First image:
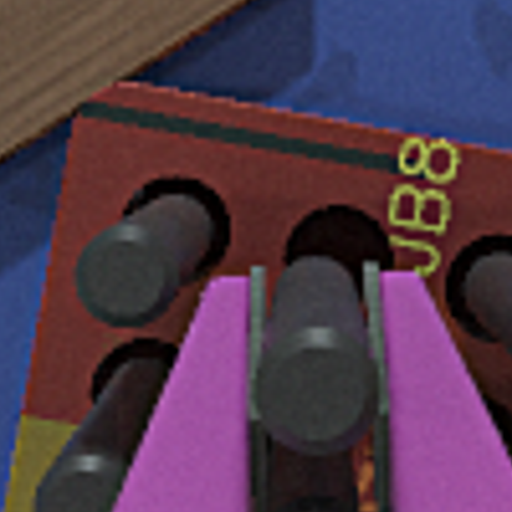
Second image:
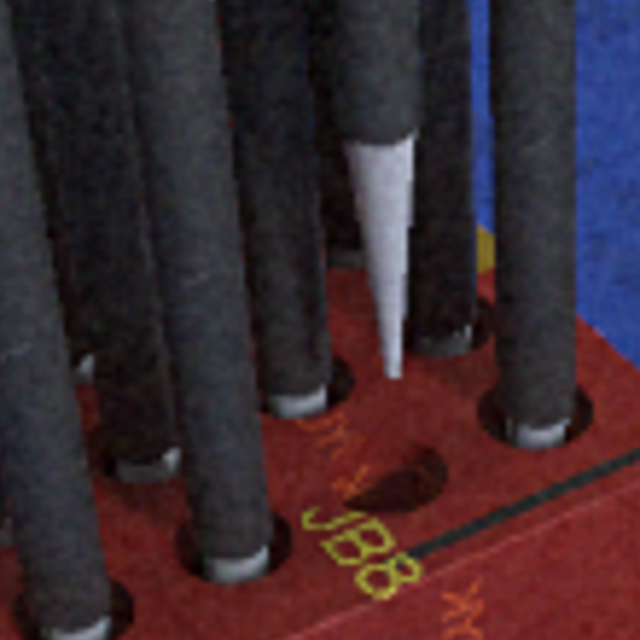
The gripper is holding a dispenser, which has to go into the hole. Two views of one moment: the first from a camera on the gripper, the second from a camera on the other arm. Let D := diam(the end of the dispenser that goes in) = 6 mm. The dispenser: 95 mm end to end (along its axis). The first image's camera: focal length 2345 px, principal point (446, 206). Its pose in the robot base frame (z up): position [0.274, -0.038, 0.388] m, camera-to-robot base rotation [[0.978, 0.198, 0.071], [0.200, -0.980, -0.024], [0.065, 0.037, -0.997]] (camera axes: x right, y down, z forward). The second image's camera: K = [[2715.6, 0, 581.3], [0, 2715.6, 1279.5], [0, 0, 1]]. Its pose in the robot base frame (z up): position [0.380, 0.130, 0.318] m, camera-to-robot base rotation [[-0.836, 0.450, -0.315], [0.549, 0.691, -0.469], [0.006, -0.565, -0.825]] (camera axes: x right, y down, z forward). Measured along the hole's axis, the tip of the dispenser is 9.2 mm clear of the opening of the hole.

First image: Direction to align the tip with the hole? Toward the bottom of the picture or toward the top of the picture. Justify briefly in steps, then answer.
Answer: Tip at (314, 279), hole at (338, 260)
Gap along the axis ≈ 9.2 mm
Pushed straight in, it lands at (313, 273)
Its miss has a component of 13.2 px toward the bottom of the picture
Scale that way ≈ 9.83 px/mm
Offset = 13.2 / 9.83 = 1.3 mm
Answer: Up

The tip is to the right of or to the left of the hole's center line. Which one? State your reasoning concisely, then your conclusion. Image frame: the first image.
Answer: Tip at (314, 279), hole at (338, 260)
Gap along the axis ≈ 9.2 mm
Pushed straight in, it lands at (313, 273)
Its miss has a component of 24.5 px to the left
Scale that way ≈ 9.86 px/mm
Offset = 24.5 / 9.86 = 2.5 mm
Answer: Left

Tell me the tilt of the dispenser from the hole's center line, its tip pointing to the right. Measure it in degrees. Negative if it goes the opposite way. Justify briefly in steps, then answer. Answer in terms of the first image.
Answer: Tip at (314, 279)
50 mm back along its center line: (315, 324)
If it were straight, that would be at (320, 324)
The difference has a component of 4.3 px to the left
At about 13.11 px/mm, that's 4.3 / 13.11 = 0.3 mm
Its back end leans asin(0.3 / 50) = 0° that way
Answer: 0
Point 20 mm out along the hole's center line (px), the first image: (342, 272)
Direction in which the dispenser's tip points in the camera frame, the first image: [-0.06, -0.04, 1.00]
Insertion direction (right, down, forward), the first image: [-0.06, -0.04, 1.00]
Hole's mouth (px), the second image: (387, 475)
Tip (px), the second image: (392, 375)
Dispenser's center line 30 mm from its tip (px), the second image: (375, 68)
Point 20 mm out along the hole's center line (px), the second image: (375, 291)
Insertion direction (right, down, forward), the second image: [-0.01, 0.57, 0.82]
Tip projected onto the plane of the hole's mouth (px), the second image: (397, 457)

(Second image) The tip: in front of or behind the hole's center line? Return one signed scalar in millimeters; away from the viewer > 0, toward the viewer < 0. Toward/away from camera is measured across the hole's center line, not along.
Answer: 2.6

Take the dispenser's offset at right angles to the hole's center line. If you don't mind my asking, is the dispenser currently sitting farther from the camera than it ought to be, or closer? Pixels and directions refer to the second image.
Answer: farther

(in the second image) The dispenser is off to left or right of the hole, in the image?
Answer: Right
